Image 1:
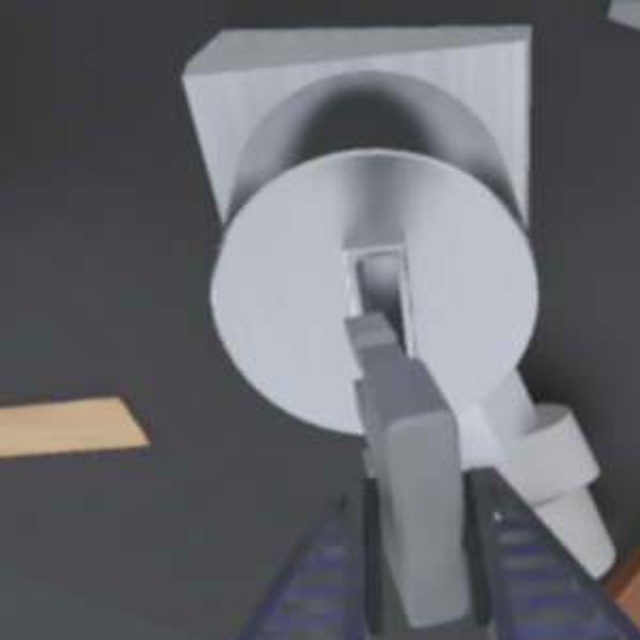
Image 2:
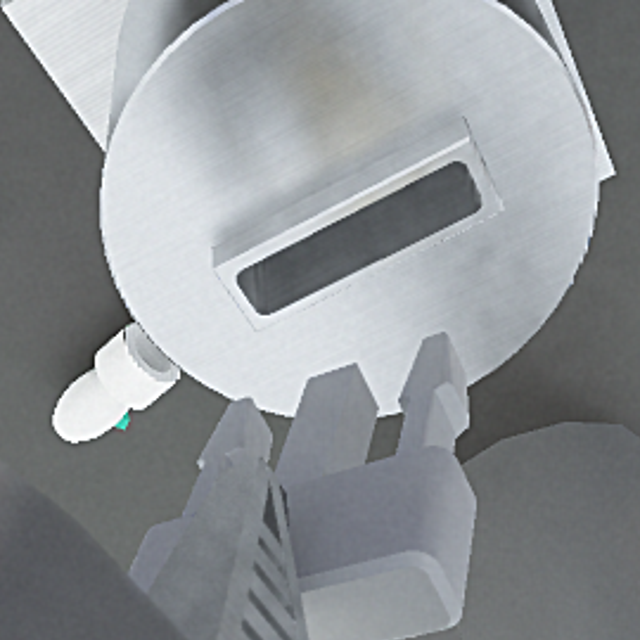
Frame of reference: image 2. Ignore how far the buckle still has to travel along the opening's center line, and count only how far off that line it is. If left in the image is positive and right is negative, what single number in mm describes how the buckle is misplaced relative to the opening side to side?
+4.5 mm
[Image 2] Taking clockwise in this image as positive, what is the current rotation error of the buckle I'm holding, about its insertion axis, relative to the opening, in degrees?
+2°
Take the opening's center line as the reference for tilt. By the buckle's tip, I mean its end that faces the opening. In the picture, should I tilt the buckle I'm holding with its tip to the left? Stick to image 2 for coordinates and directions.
Yes
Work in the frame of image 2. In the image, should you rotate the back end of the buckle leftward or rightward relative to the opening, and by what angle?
Rightward, 13°
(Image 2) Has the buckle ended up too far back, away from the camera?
Yes
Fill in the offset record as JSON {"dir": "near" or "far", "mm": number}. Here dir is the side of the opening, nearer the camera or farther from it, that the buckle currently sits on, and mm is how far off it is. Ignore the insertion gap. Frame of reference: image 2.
{"dir": "far", "mm": 4.2}
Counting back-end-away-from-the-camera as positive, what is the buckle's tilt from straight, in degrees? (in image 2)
-8 degrees
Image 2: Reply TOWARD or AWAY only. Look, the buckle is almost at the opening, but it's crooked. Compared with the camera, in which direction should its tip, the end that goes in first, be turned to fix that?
TOWARD
